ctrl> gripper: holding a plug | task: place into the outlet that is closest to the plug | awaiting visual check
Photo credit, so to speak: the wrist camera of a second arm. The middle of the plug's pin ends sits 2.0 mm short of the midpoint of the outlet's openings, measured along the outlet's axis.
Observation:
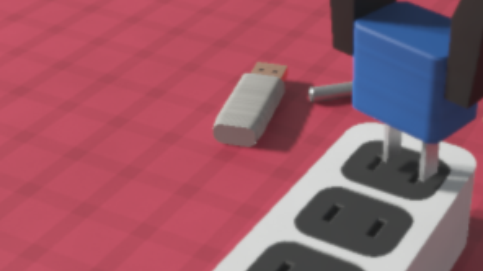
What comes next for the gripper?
Twist the plug 14° counterclockwise, as seen from its tail end. Move the plug 3.7 mm left and 1.7 mm away from the camera. Then push it straight in.
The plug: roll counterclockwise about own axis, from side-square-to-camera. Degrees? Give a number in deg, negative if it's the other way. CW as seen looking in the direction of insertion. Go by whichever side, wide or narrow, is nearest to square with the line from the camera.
-36
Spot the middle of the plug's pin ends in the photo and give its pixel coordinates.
(409, 167)
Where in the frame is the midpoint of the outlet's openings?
(396, 168)
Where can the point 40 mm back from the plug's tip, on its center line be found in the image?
(419, 37)
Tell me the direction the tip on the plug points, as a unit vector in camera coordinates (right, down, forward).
[-0.04, 0.83, 0.55]
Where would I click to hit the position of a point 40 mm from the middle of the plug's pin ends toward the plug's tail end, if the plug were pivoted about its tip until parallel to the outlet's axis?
(419, 38)
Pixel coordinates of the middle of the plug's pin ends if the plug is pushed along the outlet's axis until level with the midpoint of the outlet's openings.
(409, 173)
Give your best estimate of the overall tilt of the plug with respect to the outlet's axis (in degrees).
1°
